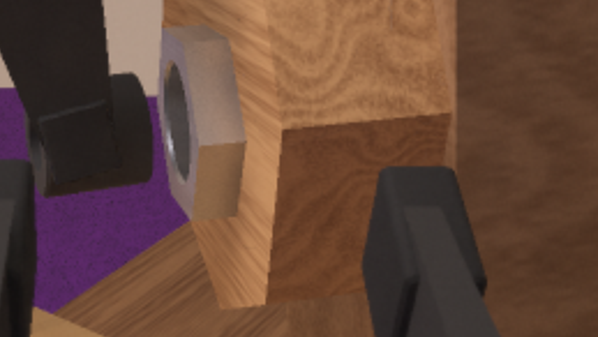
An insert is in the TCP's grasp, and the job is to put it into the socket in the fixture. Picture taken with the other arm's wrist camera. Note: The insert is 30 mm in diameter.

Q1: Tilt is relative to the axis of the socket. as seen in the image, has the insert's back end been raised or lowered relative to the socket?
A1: it's been lowered.
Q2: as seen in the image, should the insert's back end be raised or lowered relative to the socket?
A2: it should be raised.
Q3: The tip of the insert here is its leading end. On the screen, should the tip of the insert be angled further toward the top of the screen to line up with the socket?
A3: No
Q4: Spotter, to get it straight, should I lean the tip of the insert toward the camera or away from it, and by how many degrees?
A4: Toward the camera, 5°
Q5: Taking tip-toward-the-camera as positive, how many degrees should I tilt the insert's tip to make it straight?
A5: 5 degrees
